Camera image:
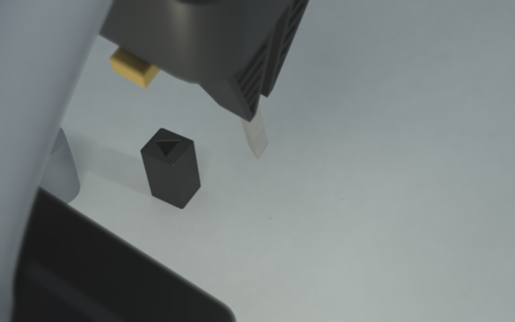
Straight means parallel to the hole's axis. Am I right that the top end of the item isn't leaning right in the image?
Yes
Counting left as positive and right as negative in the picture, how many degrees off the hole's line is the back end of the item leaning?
7°
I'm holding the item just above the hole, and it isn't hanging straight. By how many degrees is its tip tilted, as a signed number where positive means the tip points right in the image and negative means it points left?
7°
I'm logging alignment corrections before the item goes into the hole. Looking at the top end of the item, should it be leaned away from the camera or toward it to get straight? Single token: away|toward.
away
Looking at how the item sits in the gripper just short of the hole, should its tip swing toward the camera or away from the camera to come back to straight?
Its tip should swing 10° toward the camera.
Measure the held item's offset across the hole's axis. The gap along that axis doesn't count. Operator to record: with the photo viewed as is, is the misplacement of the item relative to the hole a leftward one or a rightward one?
Rightward
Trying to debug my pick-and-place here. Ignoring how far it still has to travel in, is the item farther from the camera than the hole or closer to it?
Closer
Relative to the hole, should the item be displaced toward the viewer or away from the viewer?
Away from the viewer
